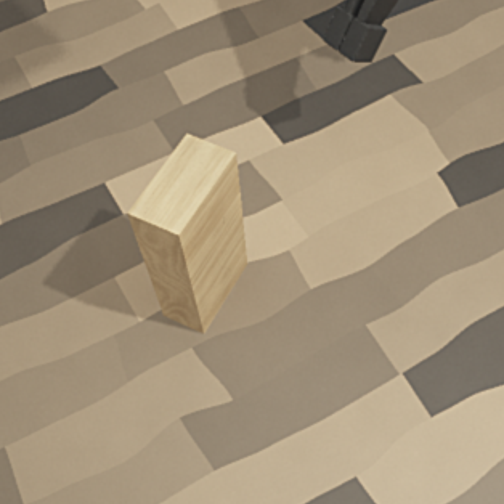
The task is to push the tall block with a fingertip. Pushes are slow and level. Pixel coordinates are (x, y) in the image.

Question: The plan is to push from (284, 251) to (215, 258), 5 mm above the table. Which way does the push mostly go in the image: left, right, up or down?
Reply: left

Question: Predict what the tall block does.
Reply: It slides, and turns counterclockwise by about 25° (seen from above).
